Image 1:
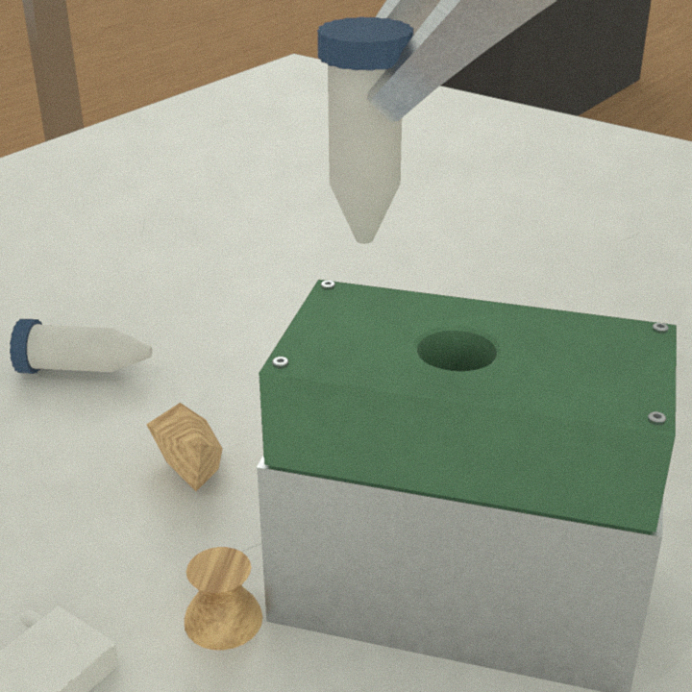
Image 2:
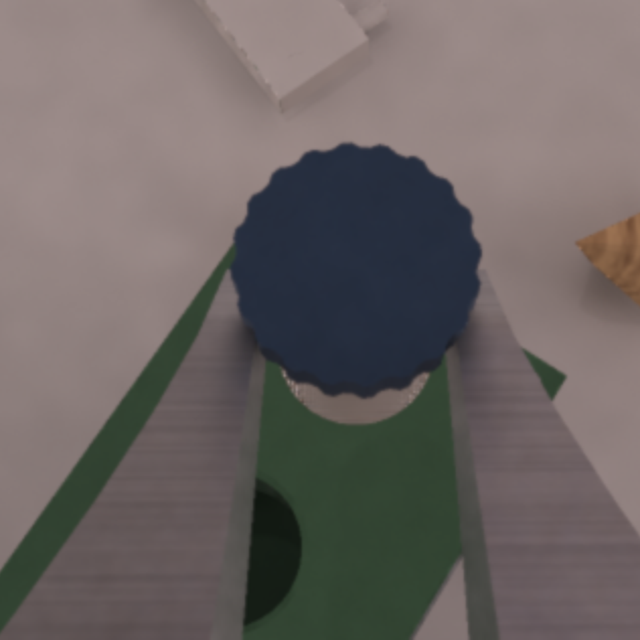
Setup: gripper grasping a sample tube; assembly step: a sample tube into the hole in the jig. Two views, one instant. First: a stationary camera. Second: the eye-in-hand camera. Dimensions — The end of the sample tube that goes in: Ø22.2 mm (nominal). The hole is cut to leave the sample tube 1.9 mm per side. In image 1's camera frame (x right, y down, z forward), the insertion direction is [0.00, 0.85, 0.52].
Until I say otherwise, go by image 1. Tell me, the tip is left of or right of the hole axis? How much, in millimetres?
Left, 31.1 mm
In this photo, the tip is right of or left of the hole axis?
Left
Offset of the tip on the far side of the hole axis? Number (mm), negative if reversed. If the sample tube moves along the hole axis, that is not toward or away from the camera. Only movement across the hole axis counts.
11.7
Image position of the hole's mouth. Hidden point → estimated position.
[457, 347]
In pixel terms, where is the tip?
[364, 240]
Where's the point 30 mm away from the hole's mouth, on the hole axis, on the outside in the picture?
[462, 265]
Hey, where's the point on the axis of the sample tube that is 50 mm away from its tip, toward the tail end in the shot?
[365, 87]
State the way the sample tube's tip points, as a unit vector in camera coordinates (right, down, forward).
[0.00, 0.85, 0.52]
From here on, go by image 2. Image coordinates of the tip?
[356, 371]
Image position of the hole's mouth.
[226, 548]
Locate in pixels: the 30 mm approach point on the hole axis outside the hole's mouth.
[208, 536]
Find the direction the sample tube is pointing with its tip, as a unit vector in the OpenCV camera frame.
[-0.03, 0.33, 0.94]
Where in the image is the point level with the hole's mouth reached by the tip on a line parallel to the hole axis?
[356, 404]
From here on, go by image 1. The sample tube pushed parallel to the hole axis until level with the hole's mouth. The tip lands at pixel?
[364, 326]
